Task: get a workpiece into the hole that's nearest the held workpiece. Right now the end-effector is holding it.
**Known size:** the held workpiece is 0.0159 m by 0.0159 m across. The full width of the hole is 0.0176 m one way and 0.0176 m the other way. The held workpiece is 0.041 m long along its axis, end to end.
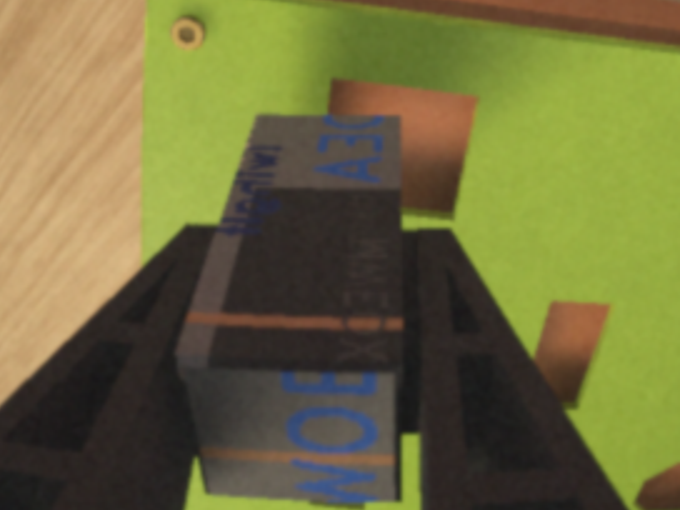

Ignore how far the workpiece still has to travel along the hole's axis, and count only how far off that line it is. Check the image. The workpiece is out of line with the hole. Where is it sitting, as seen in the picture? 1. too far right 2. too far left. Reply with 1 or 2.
2

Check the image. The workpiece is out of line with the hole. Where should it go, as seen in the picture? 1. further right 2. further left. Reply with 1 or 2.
1

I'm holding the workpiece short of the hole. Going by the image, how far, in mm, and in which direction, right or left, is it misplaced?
7.3 mm, left

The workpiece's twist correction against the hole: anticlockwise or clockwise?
The twist correction is clockwise.

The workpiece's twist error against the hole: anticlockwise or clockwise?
The twist error is anticlockwise.
